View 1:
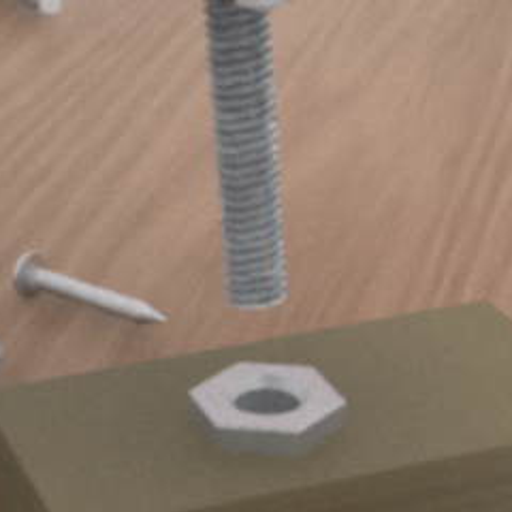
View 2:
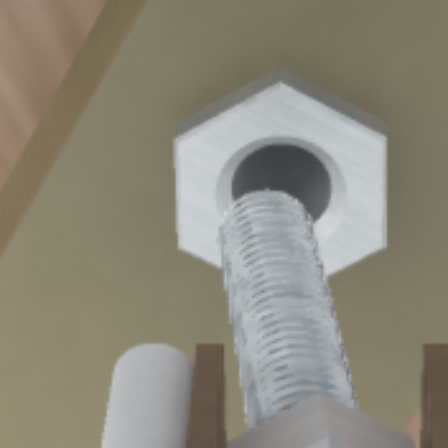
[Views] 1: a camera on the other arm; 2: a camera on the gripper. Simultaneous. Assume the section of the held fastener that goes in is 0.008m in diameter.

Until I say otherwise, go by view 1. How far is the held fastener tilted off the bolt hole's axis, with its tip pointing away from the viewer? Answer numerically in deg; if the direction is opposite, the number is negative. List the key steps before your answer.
Tip at (256, 299)
30 mm back along its center line: (238, 46)
If it were straight, that would be at (262, 49)
The difference has a component of 5.6 px away from the viewer
At about 2.67 px/mm, that's 5.6 / 2.67 = 2.1 mm
Its back end leans asin(2.1 / 30) = 4° that way, so its tip points toward the viewer
So: -4

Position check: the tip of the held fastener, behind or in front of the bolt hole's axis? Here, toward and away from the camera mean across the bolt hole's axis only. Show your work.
View 1: tip at (256, 299), bolt hole at (266, 394)
View 2: tip at (265, 231), bolt hole at (281, 195)
Let g be the gap along the axis, d the offset away from view 1's camera, and s the offset to the right in view 1
s ≈ -1.7 mm
In view 1 it looks 11.8 mm out along the axis: 0.89 g + 0.45 d = 11.8
In view 2 it looks -1.2 mm across the axis (right is positive): 0.64 d - 0.77 s = -1.2
Solving: g = 15.2 mm, d = -3.9 mm
So: In front
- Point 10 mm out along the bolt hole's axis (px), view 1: (268, 324)
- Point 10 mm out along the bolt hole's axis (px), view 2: (279, 247)
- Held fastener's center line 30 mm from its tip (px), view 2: (304, 425)
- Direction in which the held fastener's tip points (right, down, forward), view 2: [-0.12, -0.43, 0.89]
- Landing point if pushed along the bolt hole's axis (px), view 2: (269, 152)
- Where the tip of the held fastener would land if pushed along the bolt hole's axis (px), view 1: (253, 408)

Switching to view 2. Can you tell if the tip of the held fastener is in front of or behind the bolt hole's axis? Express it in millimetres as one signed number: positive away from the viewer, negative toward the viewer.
-4.2

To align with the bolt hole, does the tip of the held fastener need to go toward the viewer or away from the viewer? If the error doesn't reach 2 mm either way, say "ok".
Away
